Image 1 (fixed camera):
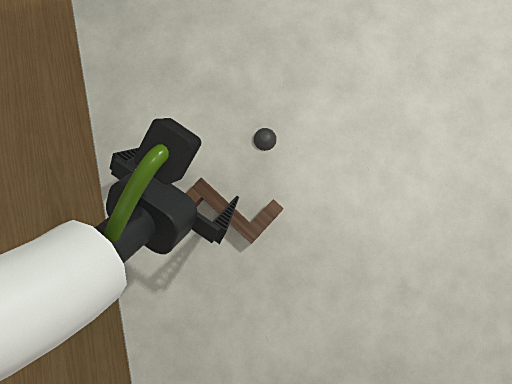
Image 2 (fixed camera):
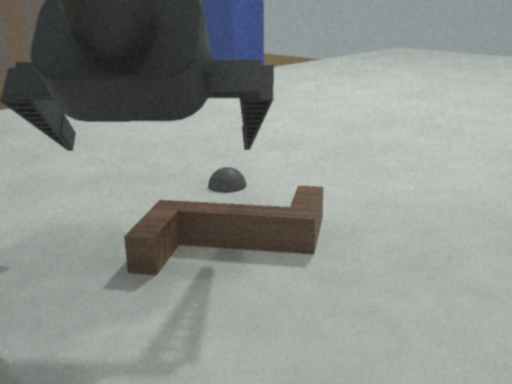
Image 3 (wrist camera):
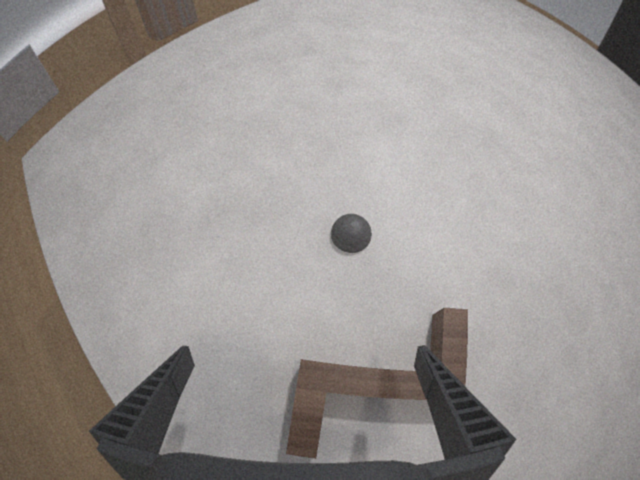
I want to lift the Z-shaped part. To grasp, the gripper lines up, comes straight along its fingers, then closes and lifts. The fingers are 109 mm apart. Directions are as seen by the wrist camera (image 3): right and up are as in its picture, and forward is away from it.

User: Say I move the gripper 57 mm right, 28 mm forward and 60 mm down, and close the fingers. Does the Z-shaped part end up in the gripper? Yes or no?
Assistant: No
